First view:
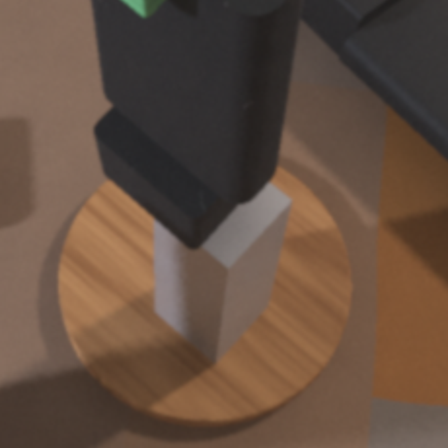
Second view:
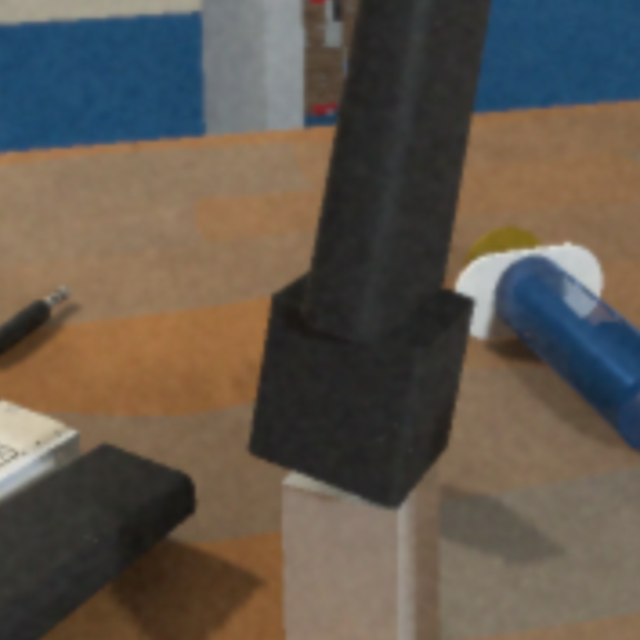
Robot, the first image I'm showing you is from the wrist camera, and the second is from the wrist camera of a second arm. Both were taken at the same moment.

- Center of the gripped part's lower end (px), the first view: [189, 166]
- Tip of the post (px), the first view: [223, 203]
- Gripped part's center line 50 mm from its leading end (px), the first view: [189, 58]
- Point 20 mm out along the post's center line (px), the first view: [228, 151]
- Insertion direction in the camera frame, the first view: [-0.02, 0.48, 0.87]
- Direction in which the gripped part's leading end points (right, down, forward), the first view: [0.00, 0.33, 0.94]
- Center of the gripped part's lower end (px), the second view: [350, 448]
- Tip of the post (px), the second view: [362, 466]
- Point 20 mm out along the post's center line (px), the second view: [361, 337]
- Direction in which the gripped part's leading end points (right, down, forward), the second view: [-0.15, 0.97, 0.19]
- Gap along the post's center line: 6.8 mm
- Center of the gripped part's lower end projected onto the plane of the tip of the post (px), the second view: [350, 493]
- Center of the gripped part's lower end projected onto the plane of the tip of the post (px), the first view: [188, 183]
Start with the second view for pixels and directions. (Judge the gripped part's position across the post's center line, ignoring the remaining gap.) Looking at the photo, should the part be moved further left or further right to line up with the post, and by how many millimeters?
Further right, 1.7 mm
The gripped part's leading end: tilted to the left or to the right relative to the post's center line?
Left
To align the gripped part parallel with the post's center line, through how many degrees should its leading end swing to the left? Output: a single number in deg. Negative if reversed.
-10
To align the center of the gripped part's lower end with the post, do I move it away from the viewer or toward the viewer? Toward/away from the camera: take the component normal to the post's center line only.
Away
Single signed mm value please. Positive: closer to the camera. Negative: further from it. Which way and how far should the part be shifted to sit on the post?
-7.0
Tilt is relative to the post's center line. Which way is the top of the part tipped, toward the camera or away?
away
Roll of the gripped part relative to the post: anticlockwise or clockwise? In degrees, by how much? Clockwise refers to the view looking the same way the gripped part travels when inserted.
0 degrees
